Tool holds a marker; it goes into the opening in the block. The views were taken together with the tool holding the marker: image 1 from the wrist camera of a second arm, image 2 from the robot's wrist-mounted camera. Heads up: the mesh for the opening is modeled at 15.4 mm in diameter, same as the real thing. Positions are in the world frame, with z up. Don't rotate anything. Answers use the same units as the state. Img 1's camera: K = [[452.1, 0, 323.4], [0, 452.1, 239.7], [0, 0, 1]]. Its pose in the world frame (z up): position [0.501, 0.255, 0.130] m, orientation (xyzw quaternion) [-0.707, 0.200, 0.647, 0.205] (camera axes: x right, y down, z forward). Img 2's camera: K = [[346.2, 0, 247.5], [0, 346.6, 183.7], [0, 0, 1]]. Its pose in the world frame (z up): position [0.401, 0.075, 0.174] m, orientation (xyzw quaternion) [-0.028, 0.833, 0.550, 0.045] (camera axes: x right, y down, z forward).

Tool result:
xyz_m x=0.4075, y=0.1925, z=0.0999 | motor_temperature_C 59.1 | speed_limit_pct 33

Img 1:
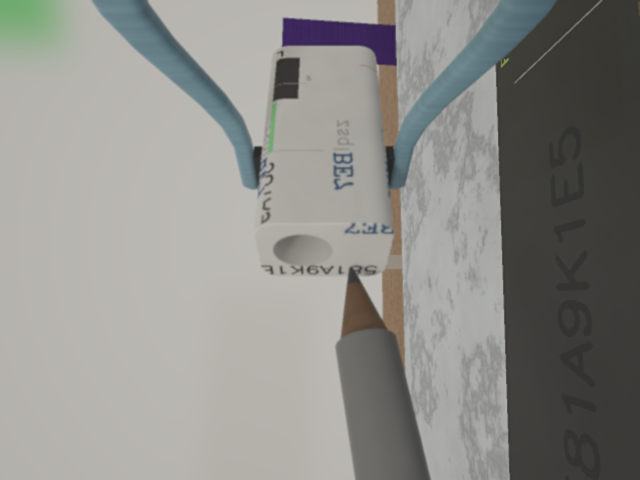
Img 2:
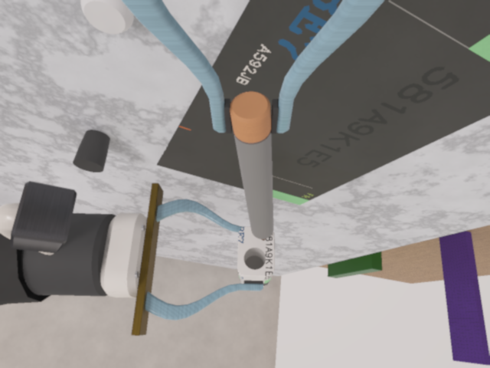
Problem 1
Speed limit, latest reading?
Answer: 33%
